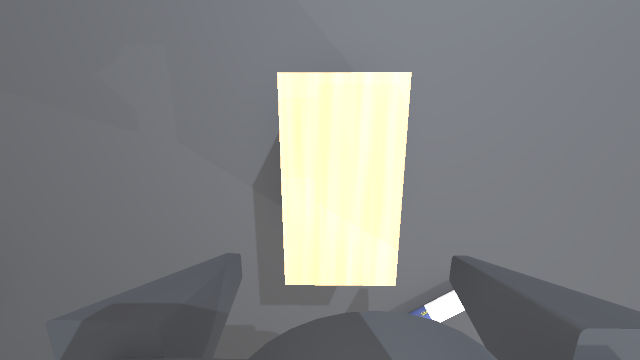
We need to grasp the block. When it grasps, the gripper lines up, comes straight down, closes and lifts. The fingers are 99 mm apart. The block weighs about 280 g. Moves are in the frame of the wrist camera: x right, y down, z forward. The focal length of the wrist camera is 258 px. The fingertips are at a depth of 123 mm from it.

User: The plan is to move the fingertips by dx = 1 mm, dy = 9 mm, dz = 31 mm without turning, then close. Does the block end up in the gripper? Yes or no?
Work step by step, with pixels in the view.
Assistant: Open fingertips: (258, 263) and (425, 265)
Their height above the table: 60 mm
Way in: clear.
The fingers overlap it by 26 mm from their tips.
Width at the pads: 53 mm
Once gripped, the pads press on it head-on.
Weight: about 280 g
Center of mass: (337, 170), 49 mm horizontally from the middle of where it's gripped
The pads can hold that.
Answer: Yes

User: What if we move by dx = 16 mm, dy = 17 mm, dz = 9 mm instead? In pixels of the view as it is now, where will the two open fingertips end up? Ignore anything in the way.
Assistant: (278, 293) and (473, 295)

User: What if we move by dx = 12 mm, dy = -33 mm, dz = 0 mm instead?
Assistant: (266, 196) and (476, 198)
